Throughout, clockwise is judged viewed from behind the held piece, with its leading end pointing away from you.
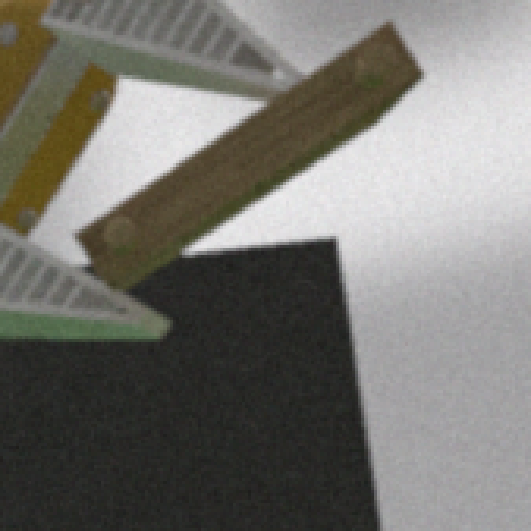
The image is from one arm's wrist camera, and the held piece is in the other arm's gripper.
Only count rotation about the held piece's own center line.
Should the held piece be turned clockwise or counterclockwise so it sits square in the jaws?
Clockwise
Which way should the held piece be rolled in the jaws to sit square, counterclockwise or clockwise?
Clockwise
